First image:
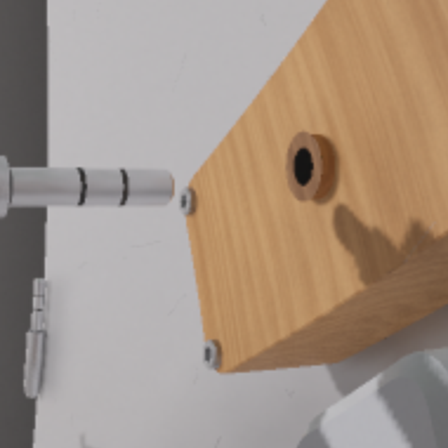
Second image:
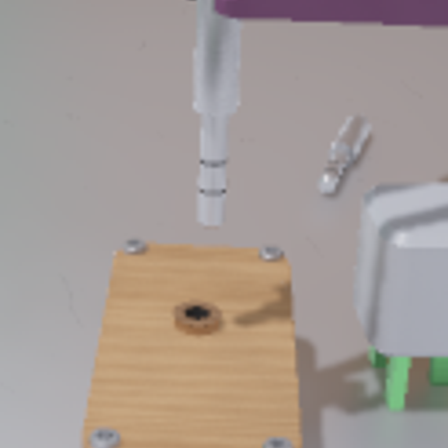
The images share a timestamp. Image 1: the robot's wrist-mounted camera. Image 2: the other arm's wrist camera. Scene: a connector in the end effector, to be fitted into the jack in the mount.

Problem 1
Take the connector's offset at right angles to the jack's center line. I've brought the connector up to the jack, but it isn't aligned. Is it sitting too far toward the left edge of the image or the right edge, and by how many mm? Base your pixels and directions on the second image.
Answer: The right edge, 2.4 mm
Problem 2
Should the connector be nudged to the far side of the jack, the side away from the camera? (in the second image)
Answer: Yes
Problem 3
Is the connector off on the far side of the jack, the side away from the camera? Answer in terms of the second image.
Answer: No
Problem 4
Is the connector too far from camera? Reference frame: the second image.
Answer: No
